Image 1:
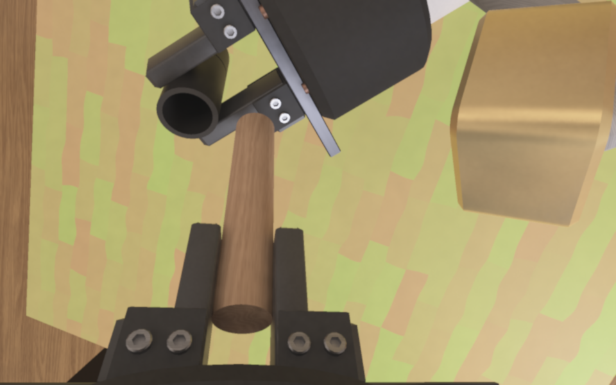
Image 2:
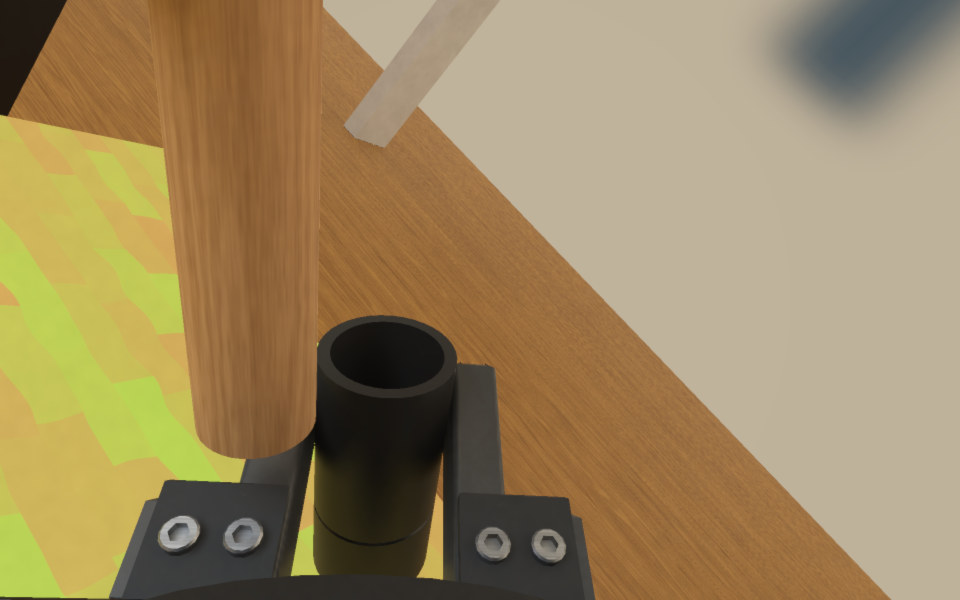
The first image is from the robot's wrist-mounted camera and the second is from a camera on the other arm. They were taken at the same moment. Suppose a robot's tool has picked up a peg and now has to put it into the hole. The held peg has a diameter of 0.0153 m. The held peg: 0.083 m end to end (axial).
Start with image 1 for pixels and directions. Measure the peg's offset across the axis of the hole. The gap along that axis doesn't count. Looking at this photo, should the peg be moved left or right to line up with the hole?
It should be moved left.
